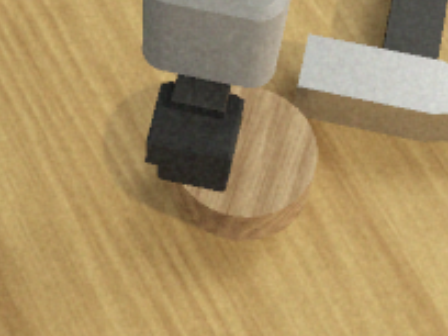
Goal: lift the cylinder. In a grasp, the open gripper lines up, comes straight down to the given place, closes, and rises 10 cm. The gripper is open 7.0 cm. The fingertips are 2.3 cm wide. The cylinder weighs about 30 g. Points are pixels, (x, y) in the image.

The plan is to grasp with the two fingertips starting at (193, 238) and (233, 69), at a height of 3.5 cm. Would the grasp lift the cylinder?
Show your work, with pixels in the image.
Way in: clear.
Between the pads: nothing. They close 1.3 cm short of it.
Answer: No.
